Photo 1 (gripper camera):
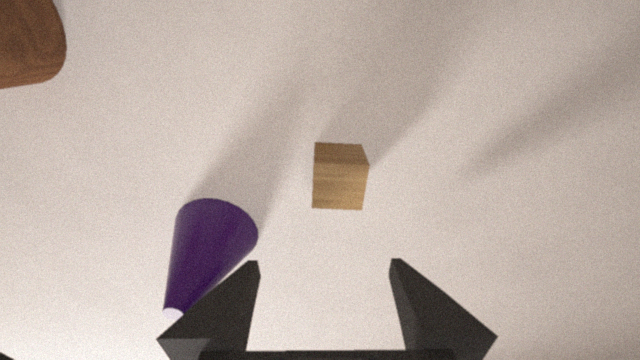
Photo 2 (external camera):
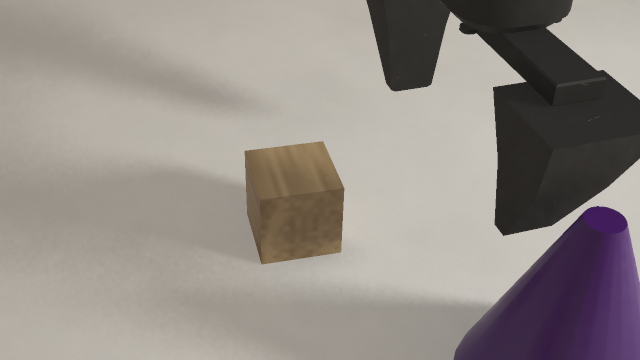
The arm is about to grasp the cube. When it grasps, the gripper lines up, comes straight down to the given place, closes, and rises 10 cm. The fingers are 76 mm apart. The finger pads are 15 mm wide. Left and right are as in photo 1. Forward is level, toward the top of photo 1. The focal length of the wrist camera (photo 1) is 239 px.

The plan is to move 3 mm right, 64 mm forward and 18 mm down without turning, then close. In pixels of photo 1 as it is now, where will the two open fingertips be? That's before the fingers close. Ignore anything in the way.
[257, 156] and [405, 153]

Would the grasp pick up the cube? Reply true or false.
true

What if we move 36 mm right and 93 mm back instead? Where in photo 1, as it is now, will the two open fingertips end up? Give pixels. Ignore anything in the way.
[320, 348] and [418, 348]

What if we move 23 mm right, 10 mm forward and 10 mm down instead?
[299, 242] and [426, 241]

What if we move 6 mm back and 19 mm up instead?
[252, 304] and [396, 303]

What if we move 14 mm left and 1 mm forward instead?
[235, 266] and [365, 264]

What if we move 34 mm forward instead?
[250, 222] and [399, 220]

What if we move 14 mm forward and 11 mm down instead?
[260, 236] and [388, 235]
